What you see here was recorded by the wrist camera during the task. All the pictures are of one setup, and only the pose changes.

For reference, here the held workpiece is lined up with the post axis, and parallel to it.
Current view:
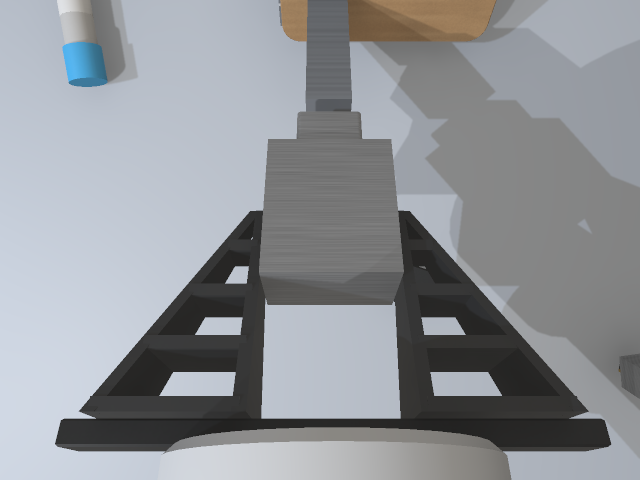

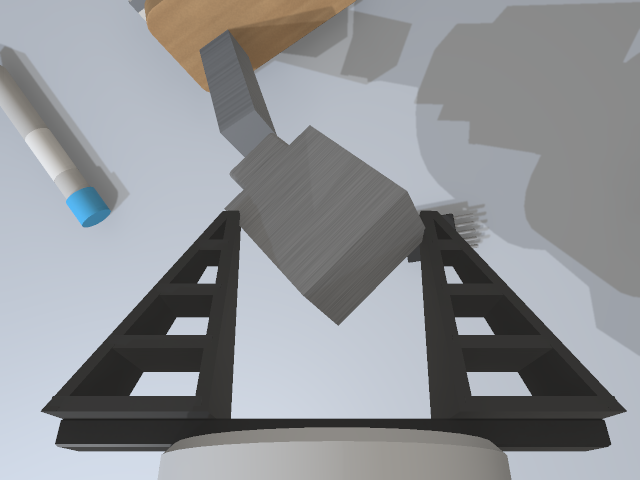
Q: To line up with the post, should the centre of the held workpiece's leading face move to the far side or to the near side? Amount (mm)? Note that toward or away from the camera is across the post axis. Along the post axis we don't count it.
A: 0 mm
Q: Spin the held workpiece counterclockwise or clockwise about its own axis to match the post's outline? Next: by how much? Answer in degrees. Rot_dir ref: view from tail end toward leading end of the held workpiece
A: counterclockwise, 3°
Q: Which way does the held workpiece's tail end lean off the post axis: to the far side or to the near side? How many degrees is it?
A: near side, 8°
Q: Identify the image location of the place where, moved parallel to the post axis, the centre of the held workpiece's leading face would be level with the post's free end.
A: [253, 133]
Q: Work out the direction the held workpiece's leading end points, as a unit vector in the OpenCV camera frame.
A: [-0.57, -0.53, 0.63]
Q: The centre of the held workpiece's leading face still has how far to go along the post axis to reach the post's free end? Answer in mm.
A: 20 mm

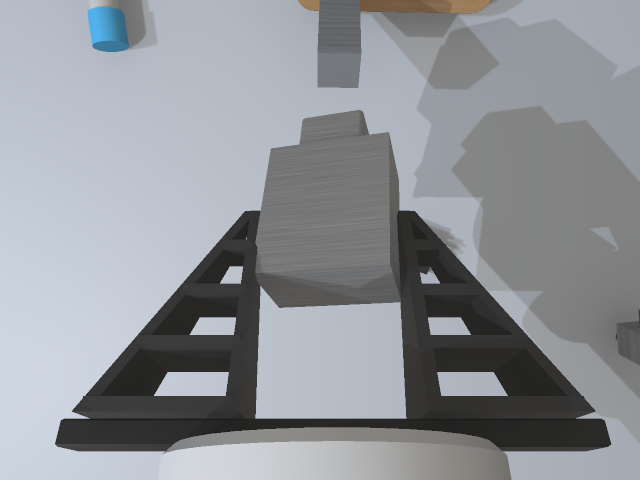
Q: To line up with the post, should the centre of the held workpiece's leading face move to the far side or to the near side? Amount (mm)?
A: near side, 3 mm
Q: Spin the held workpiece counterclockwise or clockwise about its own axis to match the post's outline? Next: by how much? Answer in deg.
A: clockwise, 15°
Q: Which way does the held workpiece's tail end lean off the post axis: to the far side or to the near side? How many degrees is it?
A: near side, 1°
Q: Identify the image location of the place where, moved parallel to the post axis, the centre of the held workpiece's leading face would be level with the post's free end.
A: [339, 77]
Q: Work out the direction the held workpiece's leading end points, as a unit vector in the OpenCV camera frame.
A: [0.07, -0.85, 0.52]
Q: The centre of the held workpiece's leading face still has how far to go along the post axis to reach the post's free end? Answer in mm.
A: 29 mm

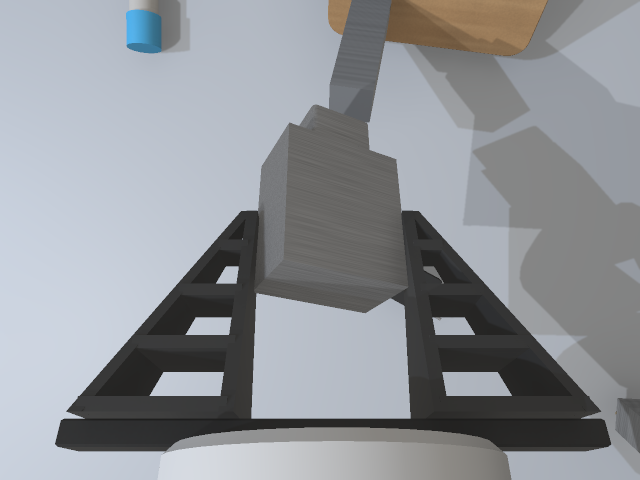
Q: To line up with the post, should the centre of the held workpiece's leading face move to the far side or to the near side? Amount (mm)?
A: far side, 2 mm
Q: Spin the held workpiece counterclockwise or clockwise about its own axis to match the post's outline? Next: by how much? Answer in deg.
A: counterclockwise, 27°
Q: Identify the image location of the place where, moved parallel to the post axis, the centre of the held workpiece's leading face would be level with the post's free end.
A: [336, 96]
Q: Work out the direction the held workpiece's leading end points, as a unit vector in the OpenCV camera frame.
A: [0.00, -0.87, 0.49]
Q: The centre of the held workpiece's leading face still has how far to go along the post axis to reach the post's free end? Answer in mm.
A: 17 mm

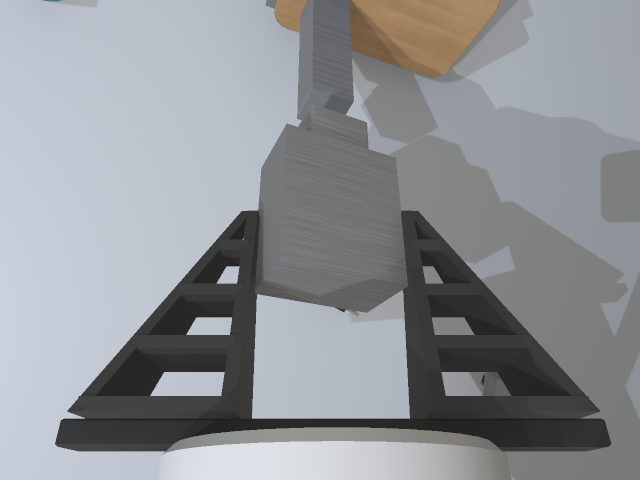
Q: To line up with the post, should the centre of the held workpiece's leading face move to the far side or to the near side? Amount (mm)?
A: far side, 2 mm
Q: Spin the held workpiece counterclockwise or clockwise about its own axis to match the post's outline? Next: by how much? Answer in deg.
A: counterclockwise, 3°
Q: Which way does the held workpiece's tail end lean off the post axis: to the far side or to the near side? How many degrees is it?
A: 0°
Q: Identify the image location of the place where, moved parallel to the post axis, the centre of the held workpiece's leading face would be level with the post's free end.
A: [327, 106]
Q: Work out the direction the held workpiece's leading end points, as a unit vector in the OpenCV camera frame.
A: [0.00, -0.87, 0.49]
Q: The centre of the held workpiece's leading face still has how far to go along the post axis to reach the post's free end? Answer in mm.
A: 12 mm

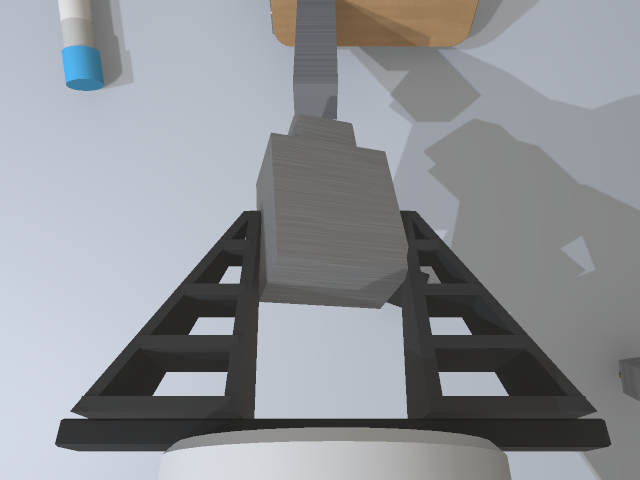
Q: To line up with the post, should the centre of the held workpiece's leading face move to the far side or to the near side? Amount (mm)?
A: near side, 4 mm
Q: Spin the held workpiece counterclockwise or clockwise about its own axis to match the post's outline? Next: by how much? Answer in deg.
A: counterclockwise, 17°
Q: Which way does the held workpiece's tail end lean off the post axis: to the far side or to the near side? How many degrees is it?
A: 0°
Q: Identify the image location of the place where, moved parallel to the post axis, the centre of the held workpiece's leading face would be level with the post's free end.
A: [315, 112]
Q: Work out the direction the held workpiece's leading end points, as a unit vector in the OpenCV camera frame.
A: [-0.09, -0.82, 0.57]
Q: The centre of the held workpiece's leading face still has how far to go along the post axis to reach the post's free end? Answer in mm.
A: 15 mm

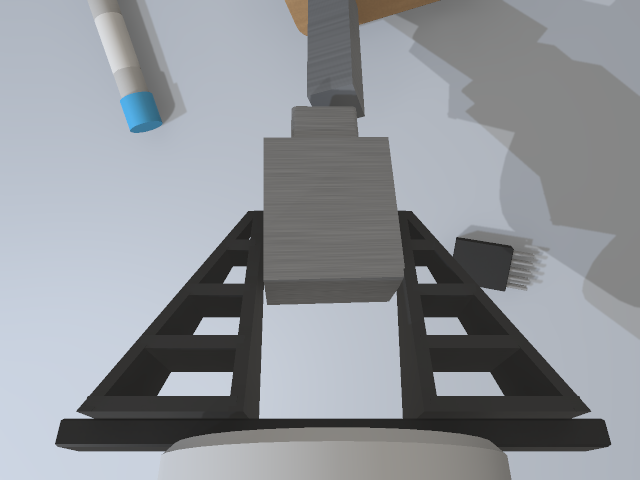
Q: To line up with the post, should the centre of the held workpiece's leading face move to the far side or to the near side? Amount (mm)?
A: near side, 2 mm
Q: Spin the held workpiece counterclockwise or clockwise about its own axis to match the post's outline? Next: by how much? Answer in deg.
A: counterclockwise, 23°
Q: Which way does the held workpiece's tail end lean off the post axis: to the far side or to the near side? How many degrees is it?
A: far side, 5°
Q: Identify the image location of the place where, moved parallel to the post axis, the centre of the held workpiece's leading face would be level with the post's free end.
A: [321, 111]
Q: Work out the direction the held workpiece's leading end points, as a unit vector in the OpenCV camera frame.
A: [-0.05, -0.91, 0.40]
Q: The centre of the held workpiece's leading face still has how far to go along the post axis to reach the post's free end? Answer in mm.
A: 6 mm

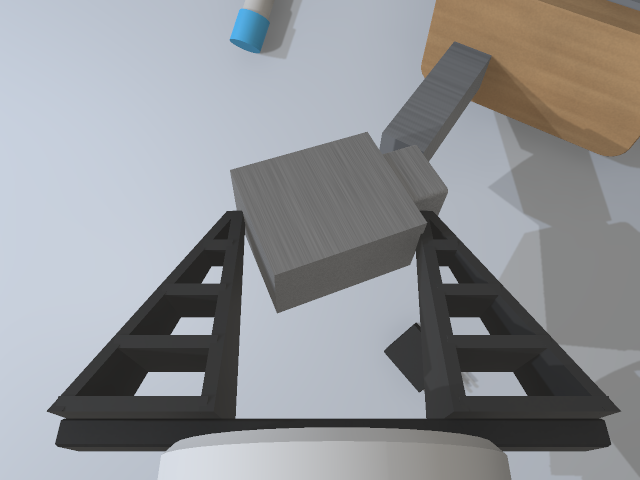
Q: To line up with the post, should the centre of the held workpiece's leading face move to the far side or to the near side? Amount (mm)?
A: far side, 6 mm
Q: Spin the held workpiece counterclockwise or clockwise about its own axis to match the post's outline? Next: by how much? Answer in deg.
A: 0°
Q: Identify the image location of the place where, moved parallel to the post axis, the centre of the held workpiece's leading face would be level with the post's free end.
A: [436, 168]
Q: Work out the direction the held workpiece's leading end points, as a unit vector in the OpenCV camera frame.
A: [0.92, -0.31, 0.25]
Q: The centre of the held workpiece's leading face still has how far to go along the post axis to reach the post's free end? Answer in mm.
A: 9 mm
